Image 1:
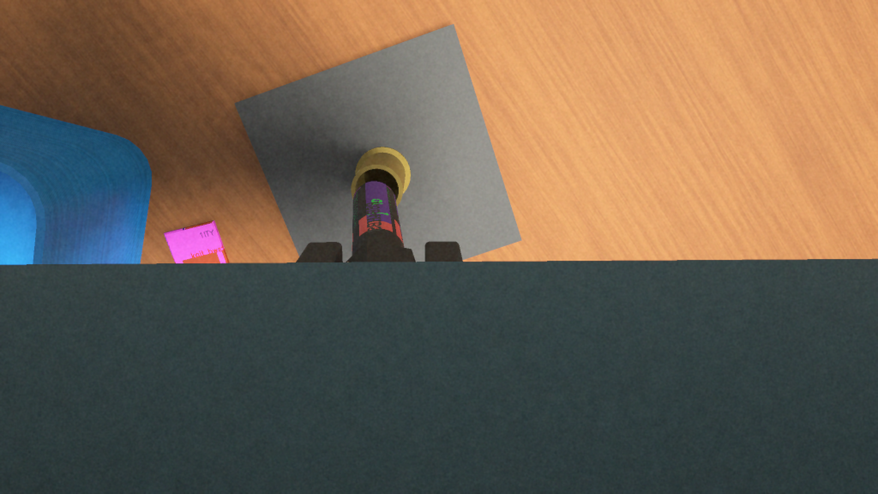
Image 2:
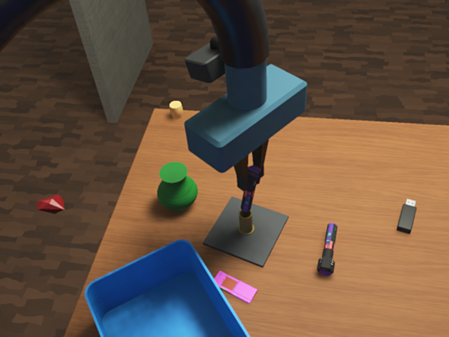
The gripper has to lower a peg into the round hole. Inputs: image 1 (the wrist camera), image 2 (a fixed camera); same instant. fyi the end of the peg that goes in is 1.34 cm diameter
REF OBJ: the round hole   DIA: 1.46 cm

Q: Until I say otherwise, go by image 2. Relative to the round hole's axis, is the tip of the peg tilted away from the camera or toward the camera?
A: Away
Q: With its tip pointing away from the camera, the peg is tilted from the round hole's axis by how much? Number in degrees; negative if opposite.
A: +2
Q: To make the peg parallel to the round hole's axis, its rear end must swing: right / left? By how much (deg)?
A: 9 deg left
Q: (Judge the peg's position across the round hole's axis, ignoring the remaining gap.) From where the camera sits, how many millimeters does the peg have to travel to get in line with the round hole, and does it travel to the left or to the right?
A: 1 mm, to the left
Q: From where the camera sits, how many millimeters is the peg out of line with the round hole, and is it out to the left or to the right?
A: 1 mm, to the right
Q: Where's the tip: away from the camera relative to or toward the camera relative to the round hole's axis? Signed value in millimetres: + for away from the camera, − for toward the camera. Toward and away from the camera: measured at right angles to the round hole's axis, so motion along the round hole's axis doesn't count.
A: -1
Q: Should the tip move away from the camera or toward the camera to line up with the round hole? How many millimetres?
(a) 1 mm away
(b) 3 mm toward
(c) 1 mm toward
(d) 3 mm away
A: a
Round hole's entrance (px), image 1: [377, 190]
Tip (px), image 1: [374, 201]
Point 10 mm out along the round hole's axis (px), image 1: [374, 196]
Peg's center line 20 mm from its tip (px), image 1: [376, 224]
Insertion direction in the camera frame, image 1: [-0.02, -0.27, 0.96]
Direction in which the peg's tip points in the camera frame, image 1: [-0.12, -0.39, 0.91]
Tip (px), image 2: [245, 207]
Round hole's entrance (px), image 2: [245, 213]
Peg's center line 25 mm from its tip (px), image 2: [248, 195]
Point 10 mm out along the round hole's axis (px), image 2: [245, 208]
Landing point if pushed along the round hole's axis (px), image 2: [246, 213]
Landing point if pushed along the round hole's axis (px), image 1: [377, 194]
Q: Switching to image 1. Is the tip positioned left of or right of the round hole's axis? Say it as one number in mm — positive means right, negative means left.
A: 0
